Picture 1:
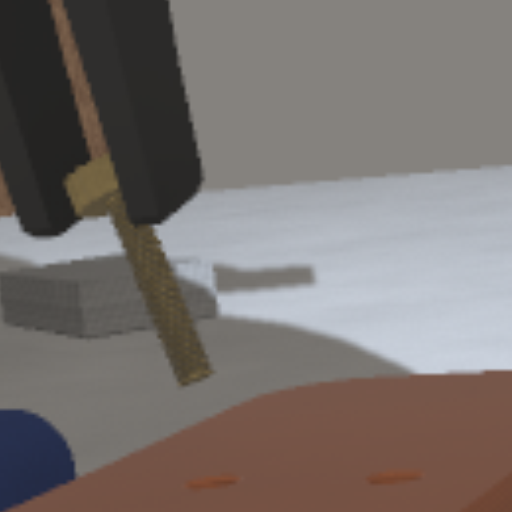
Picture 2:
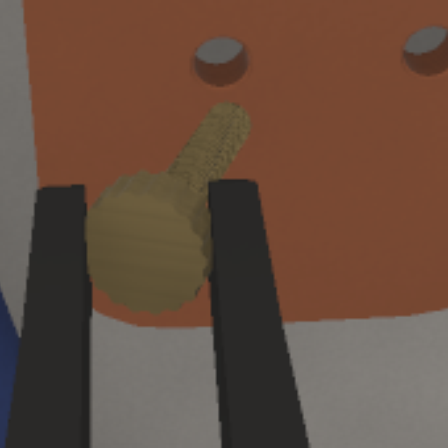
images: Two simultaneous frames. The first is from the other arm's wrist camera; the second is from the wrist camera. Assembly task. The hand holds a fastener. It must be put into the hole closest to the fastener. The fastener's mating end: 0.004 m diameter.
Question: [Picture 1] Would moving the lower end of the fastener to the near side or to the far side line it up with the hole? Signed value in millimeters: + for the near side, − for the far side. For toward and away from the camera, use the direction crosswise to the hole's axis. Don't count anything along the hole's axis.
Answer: 0.1
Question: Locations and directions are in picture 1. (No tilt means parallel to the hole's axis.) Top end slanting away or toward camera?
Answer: away
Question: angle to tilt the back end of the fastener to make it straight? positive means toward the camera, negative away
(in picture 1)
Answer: +16.1°
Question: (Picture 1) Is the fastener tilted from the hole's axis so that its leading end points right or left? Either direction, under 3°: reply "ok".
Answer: Right
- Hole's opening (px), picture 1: (211, 482)
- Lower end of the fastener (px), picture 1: (196, 379)
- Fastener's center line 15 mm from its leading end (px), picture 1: (139, 241)
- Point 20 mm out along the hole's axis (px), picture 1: (185, 281)
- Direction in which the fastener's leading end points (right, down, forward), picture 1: [0.38, 0.91, -0.17]
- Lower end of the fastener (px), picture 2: (229, 122)
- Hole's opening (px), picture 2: (221, 64)
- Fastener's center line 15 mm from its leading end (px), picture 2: (176, 201)
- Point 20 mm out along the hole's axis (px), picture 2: (243, 186)
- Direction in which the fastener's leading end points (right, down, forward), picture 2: [0.33, -0.32, 0.89]
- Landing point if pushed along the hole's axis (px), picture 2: (219, 64)
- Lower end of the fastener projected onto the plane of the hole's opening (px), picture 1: (210, 482)
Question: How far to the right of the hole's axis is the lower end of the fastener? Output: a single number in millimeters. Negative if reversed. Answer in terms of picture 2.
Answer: -0.2
